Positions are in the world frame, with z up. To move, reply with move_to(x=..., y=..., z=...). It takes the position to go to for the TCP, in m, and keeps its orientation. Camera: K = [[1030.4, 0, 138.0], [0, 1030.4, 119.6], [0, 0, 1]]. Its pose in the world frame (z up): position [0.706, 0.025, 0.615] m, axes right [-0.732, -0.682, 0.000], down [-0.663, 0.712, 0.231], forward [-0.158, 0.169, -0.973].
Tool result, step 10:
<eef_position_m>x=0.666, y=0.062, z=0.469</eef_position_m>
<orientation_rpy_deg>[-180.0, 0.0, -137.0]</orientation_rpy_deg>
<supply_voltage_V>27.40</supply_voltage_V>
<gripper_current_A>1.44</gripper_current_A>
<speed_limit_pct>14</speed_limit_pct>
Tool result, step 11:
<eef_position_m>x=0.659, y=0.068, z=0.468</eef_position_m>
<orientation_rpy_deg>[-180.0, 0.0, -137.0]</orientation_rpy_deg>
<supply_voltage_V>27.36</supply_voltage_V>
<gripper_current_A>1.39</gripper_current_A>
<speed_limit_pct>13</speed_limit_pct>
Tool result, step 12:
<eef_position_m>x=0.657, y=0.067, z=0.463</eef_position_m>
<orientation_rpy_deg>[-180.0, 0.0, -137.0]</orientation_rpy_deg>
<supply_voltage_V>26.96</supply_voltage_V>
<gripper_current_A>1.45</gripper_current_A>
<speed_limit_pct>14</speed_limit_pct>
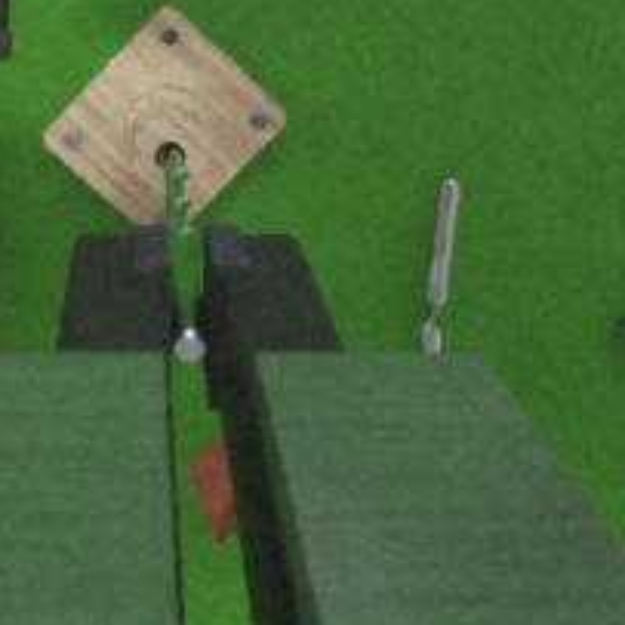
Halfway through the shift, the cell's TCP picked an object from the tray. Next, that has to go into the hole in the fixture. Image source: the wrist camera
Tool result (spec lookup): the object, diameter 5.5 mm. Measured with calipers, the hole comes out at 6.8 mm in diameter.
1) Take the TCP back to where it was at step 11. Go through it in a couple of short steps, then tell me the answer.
Now at x=0.657, y=0.067, z=0.463
Move by x=0.002, y=0.001, z=0.005
x: 0.657 + 0.002 = 0.659
y: 0.067 + 0.001 = 0.068
z: 0.463 + 0.005 = 0.468
Answer: move_to(x=0.659, y=0.068, z=0.468)
